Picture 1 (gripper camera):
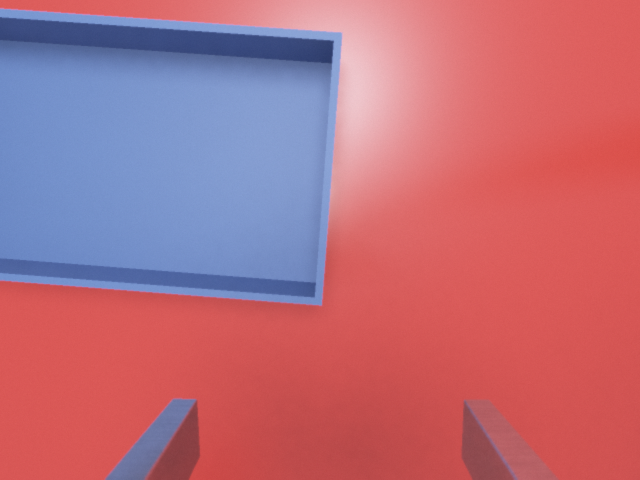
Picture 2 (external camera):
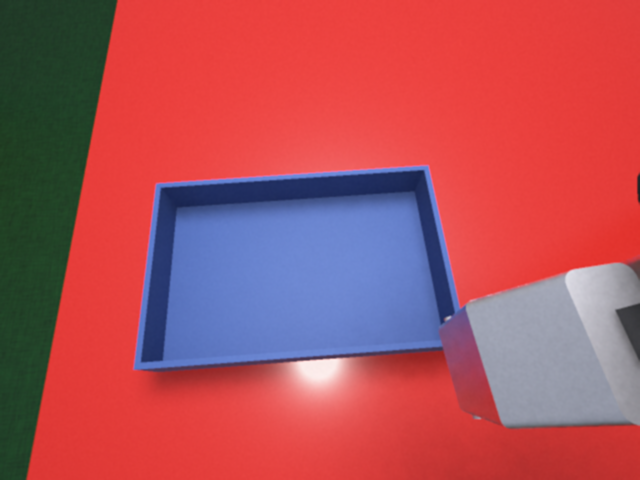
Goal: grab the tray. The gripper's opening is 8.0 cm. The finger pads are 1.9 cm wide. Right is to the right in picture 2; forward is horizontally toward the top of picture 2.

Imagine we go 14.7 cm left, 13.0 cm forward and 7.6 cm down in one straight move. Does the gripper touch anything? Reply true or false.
false
